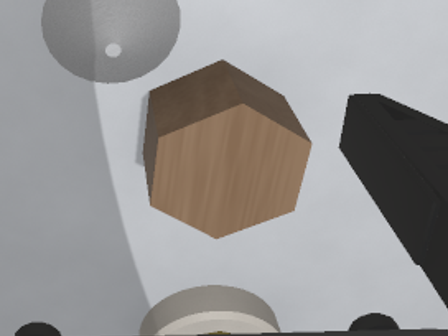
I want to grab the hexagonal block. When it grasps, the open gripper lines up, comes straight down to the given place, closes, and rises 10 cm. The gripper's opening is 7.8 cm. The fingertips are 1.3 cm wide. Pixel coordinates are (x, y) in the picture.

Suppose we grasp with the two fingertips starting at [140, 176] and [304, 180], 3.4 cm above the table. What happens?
It's held firmly, and lifts cleanly.
